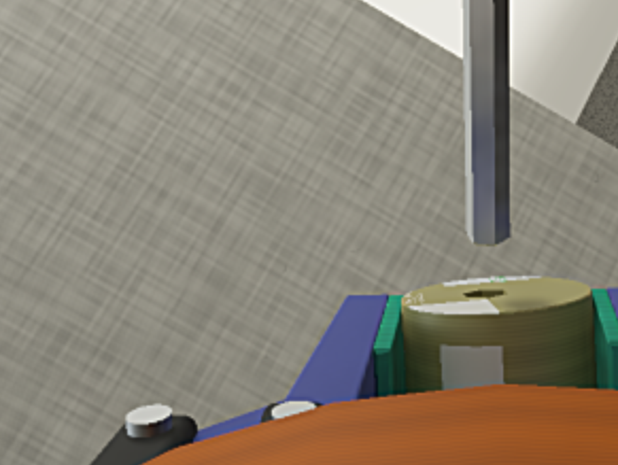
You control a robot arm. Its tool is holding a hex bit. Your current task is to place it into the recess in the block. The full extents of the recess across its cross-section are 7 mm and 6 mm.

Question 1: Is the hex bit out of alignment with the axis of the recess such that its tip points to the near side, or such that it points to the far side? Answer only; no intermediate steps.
Far side

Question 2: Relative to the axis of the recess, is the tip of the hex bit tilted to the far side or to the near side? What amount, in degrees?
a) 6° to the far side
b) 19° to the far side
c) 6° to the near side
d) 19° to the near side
b

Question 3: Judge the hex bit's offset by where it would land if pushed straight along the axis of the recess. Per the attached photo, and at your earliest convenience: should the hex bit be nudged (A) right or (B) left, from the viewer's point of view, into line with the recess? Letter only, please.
B

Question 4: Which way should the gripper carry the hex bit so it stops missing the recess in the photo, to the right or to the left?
It should carry it to the left.

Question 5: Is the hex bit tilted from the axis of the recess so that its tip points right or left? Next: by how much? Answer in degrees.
2° left

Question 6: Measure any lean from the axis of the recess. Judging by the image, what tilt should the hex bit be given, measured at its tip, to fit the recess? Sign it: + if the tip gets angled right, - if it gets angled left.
2°

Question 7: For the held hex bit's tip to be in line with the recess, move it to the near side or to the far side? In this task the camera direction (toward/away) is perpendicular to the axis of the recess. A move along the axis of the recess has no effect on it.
Far side

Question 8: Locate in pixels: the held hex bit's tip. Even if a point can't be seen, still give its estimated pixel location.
(488, 238)

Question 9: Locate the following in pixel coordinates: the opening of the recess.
(485, 293)

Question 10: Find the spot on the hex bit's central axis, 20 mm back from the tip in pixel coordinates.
(486, 105)

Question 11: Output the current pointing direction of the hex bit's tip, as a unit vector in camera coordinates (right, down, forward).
[0.02, 0.94, 0.33]

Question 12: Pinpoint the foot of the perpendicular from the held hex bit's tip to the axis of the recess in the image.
(482, 235)

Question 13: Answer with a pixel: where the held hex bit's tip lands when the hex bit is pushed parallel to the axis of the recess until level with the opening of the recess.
(491, 297)

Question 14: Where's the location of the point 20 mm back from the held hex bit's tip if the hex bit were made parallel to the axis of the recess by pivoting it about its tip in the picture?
(480, 97)

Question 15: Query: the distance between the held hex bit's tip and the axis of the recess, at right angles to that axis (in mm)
3.6

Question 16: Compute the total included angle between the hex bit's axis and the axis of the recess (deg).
20
